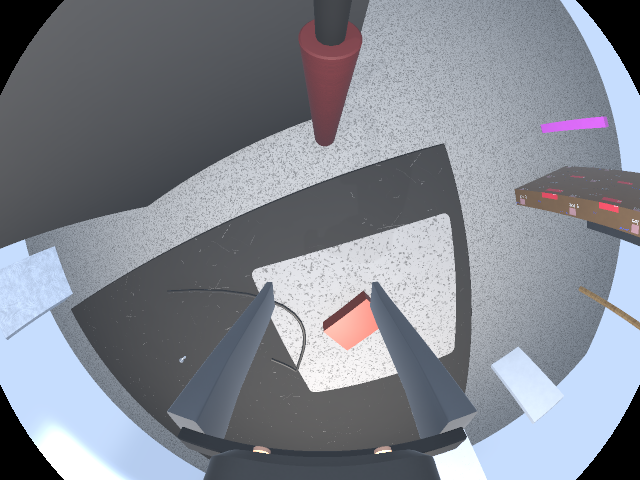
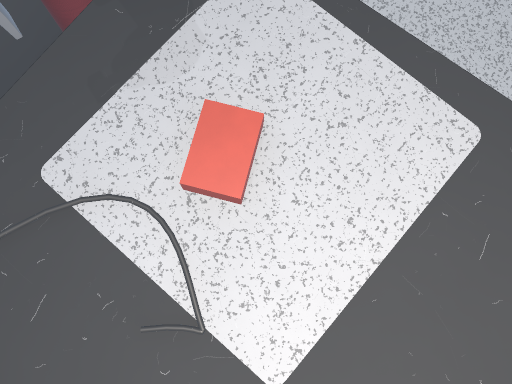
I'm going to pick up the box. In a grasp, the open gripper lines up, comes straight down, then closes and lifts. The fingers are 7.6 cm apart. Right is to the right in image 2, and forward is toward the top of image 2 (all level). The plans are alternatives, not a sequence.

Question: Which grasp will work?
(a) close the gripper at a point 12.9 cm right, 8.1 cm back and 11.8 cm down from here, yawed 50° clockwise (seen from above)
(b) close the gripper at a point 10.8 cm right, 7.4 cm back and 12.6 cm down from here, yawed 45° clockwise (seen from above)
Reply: (b)
